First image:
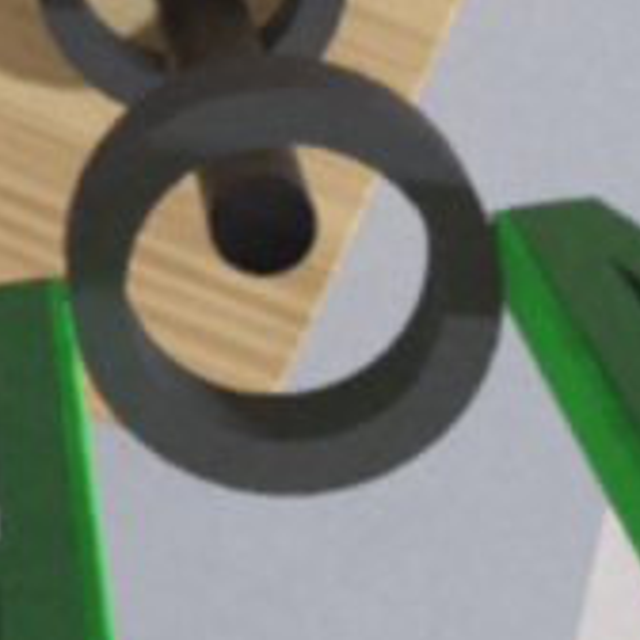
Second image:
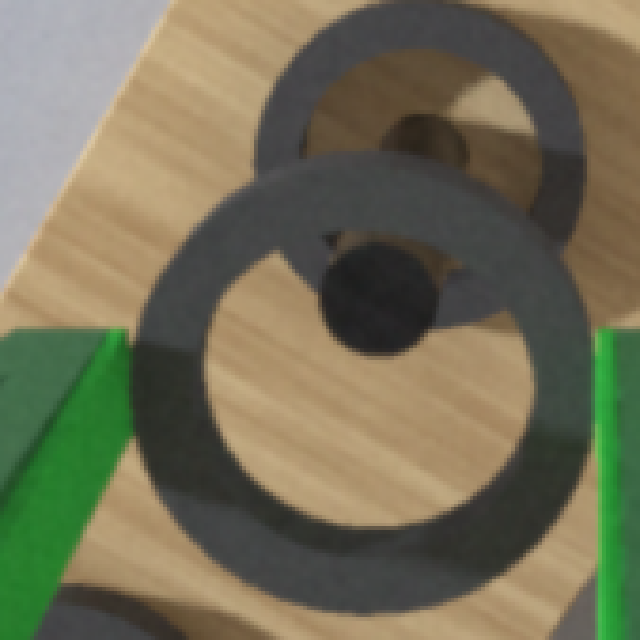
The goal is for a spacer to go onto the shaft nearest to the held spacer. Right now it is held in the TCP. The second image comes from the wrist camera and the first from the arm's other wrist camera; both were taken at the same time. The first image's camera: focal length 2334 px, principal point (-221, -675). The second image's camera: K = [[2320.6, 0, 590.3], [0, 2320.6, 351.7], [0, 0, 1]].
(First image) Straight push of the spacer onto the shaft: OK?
Yes. It's lined up and straight, so slide it straight on.
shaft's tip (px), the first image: (263, 225)
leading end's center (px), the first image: (272, 250)
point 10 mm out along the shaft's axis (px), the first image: (289, 320)
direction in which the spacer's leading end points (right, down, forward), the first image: [0.06, -0.12, 0.99]
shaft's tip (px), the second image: (378, 300)
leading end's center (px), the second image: (370, 371)
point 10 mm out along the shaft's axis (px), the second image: (362, 351)
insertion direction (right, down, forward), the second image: [-0.01, -0.26, 0.96]
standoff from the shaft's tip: 6.5 mm
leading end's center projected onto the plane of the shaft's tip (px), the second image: (380, 338)
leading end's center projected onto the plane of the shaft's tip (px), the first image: (255, 192)
